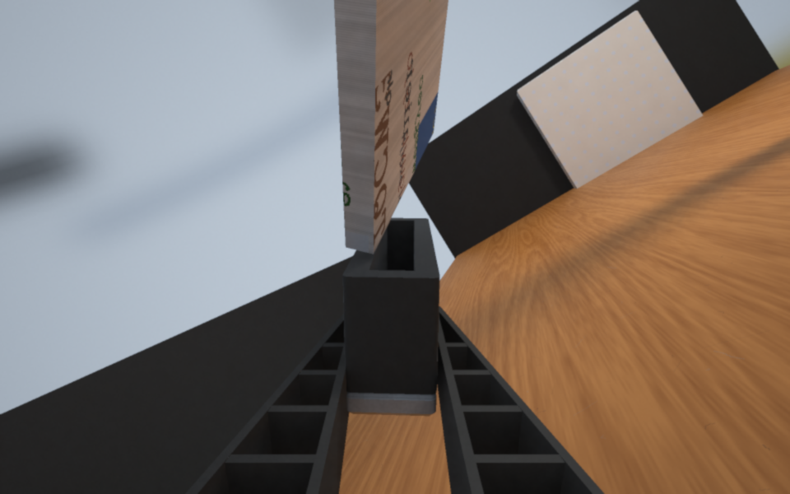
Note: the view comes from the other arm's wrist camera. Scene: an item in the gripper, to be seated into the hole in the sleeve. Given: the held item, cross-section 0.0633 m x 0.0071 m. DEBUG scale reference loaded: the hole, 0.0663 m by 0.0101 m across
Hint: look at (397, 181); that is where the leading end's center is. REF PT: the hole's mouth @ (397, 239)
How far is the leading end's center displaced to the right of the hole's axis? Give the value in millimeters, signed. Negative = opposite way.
-0.2
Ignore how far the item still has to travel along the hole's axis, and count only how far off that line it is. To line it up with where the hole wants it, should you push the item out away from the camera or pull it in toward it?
Pull in
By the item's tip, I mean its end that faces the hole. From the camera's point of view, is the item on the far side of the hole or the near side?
The far side
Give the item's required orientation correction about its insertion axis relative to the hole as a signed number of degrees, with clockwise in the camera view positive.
-13.7°
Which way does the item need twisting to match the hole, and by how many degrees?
Counterclockwise, 13.7°
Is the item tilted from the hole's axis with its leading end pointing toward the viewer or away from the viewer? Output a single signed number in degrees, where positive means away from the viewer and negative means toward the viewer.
29.8
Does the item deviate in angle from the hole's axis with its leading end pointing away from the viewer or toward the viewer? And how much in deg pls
29.8 degrees away
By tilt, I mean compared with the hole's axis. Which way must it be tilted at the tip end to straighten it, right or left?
right
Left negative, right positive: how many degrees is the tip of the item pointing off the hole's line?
-2.4°
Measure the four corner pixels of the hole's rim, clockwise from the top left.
(386, 220), (414, 220), (414, 270), (369, 270)
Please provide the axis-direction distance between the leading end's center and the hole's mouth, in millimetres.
16.4
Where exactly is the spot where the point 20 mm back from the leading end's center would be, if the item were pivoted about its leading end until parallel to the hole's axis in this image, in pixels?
(397, 110)
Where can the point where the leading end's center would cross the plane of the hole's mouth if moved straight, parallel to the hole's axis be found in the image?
(396, 236)
